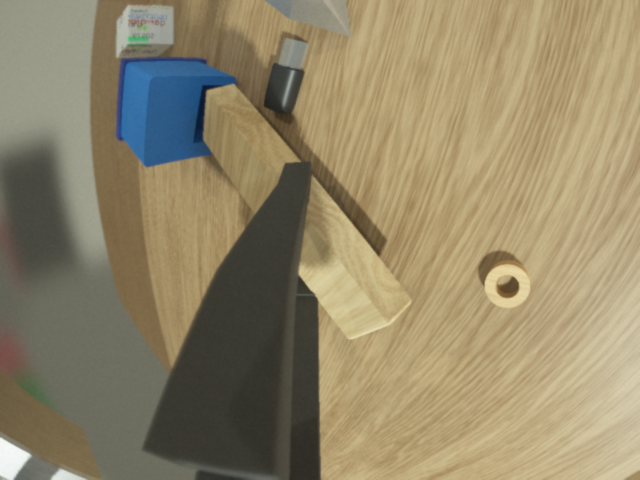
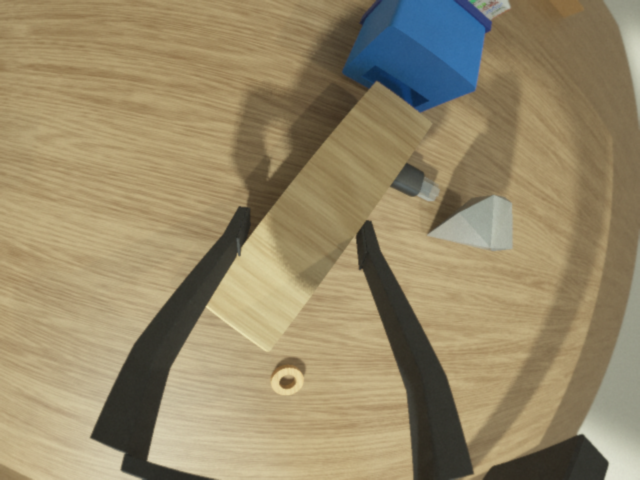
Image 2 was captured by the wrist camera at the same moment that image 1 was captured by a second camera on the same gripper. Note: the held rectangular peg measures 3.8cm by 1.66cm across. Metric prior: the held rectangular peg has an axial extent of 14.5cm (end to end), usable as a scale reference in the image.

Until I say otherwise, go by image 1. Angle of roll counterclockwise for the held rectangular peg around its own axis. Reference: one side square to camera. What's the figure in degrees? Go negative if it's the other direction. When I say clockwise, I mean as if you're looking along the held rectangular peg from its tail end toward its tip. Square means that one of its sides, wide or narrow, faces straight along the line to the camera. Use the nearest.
-31
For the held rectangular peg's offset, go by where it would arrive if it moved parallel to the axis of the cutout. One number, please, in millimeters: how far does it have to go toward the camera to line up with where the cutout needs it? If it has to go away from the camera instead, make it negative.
-5 mm
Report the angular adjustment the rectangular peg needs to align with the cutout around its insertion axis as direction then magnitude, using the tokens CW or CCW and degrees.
CW 16
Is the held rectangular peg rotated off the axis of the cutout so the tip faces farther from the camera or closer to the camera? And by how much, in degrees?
8° closer
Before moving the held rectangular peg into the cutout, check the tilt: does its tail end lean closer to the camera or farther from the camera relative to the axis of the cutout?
farther
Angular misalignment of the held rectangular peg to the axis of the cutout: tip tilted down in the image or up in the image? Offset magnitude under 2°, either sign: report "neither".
up
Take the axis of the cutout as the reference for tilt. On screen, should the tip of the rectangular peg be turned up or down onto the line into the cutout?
down
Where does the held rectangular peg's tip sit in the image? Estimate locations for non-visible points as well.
(216, 111)
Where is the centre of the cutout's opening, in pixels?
(208, 114)
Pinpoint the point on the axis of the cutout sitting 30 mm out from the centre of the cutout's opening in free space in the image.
(235, 131)
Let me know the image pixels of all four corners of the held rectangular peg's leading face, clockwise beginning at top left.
(207, 90), (230, 85), (224, 129), (204, 136)
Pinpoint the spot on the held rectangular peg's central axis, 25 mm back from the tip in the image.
(236, 138)
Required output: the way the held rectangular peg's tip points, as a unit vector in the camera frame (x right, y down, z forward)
[-0.60, -0.78, 0.18]
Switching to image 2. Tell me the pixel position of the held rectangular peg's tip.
(400, 107)
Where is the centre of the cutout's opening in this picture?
(395, 88)
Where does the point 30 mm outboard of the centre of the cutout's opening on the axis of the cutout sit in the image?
(380, 130)
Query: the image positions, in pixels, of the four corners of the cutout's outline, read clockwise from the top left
(361, 76), (375, 65), (429, 100), (412, 108)
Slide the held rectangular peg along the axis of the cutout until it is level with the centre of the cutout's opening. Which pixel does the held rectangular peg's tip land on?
(406, 91)
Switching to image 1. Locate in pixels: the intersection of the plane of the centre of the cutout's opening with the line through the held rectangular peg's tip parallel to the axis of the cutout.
(206, 105)
